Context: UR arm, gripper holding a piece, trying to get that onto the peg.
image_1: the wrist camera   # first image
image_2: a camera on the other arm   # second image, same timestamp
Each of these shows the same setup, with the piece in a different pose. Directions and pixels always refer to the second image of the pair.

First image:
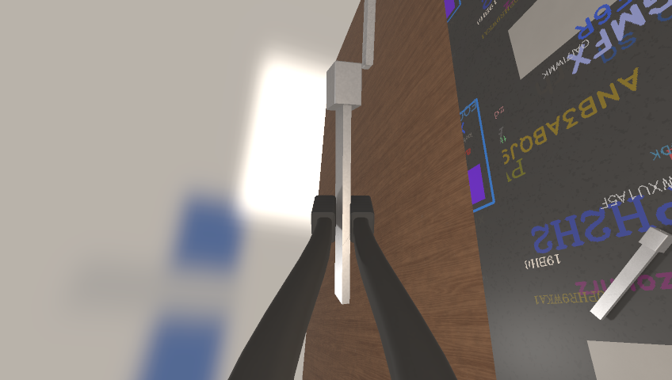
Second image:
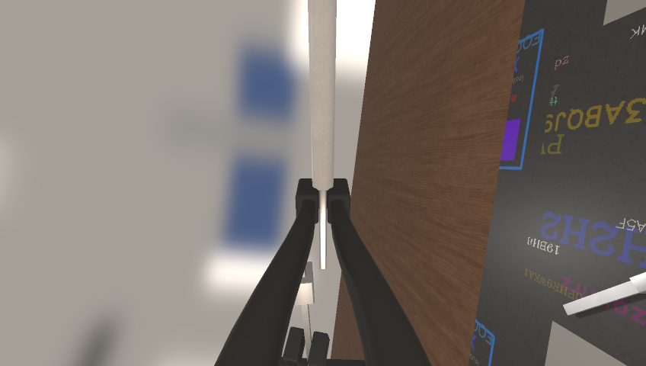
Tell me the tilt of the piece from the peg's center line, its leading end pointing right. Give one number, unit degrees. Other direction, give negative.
-1.7
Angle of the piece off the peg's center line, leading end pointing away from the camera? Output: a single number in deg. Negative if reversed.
0.0
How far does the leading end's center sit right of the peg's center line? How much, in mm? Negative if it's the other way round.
-9
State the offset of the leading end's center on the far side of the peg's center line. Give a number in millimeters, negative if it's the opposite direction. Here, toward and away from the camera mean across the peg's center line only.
-2
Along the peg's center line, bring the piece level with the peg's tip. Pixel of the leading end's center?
(301, 269)

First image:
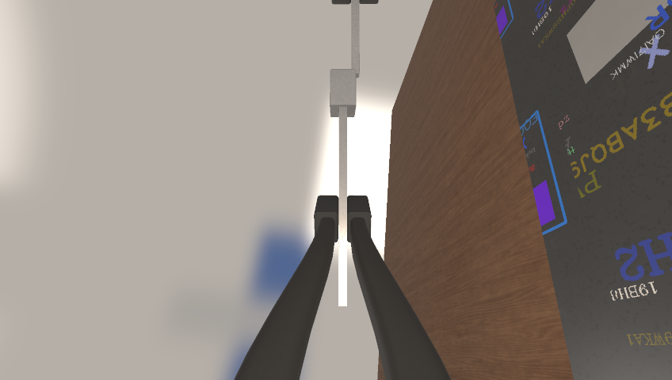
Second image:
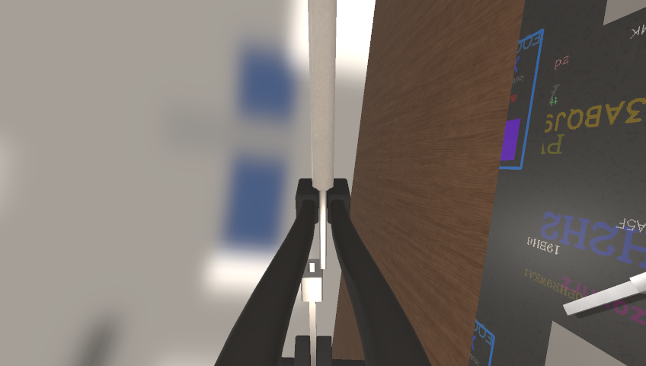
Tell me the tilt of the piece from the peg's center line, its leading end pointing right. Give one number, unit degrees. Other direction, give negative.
0.3
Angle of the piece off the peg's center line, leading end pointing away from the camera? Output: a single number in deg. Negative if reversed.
5.2
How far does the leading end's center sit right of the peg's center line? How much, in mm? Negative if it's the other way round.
-5
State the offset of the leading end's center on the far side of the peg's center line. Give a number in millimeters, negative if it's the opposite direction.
-1
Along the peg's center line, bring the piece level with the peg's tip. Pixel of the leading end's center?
(311, 266)

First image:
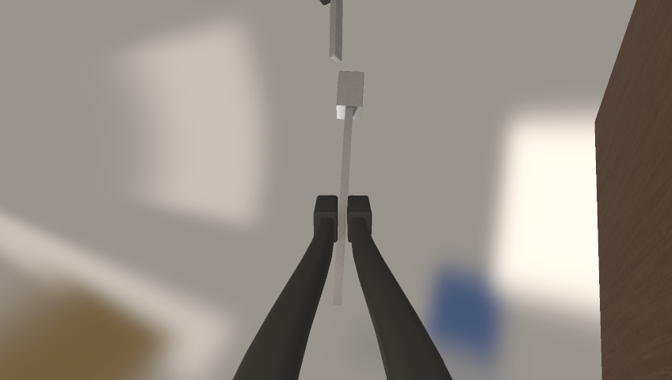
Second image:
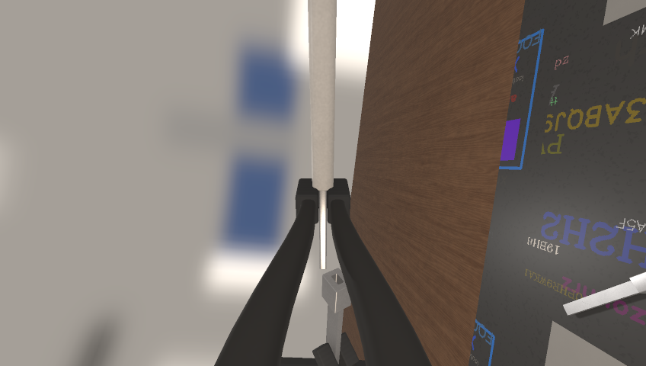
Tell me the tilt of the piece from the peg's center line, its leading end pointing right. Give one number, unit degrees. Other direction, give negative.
1.6
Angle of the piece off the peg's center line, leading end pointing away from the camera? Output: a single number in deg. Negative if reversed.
2.8
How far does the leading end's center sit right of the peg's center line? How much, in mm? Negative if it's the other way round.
6
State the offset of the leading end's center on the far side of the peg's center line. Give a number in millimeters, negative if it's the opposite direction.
1
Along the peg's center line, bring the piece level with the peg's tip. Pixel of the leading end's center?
(338, 263)

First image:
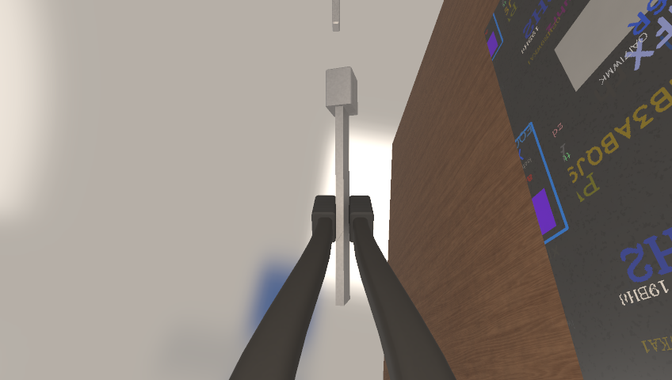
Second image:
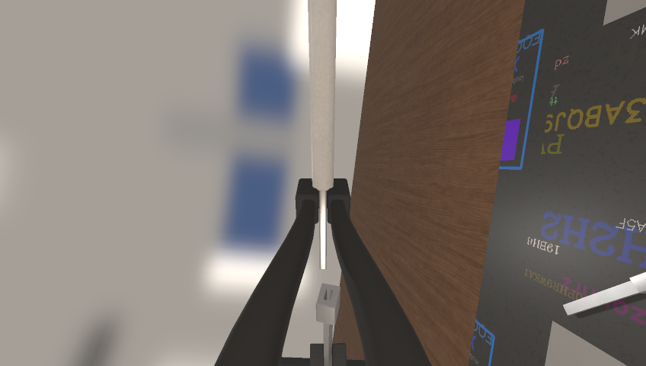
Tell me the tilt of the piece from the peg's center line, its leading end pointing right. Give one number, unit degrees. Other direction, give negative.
-0.3
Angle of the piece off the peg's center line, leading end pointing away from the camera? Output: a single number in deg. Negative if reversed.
-2.6
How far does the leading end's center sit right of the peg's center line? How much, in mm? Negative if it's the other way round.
2
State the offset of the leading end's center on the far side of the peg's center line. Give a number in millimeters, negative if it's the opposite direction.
0
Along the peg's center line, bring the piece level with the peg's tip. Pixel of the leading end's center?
(328, 265)
